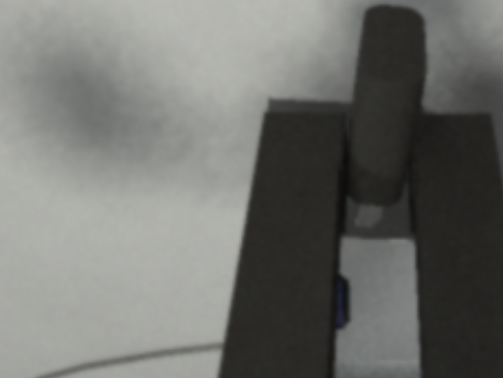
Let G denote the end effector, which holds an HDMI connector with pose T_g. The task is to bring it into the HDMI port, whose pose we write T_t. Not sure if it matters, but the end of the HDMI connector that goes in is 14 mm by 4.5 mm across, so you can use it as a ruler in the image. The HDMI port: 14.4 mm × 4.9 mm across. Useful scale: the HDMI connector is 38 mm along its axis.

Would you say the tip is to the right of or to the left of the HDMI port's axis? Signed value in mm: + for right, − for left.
+2.8
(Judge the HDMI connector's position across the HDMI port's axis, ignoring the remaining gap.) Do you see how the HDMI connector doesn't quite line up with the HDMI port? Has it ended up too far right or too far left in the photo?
It's ended up too far right.
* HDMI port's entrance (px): [339, 300]
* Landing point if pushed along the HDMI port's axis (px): [353, 291]
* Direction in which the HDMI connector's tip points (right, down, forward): [-0.13, 0.66, 0.74]
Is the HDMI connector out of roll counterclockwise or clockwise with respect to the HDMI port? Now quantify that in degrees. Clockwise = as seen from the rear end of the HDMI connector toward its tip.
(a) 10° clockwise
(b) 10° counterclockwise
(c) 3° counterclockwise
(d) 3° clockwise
d
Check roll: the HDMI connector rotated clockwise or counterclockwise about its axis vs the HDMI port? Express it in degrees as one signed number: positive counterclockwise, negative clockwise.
-3
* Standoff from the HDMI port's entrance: 32.4 mm
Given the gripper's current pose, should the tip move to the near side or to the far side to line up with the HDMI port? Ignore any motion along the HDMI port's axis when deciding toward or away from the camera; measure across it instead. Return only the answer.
Near side
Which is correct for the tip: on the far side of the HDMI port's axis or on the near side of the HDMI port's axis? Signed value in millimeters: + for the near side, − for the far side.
-2.8
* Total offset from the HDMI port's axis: 3.9 mm
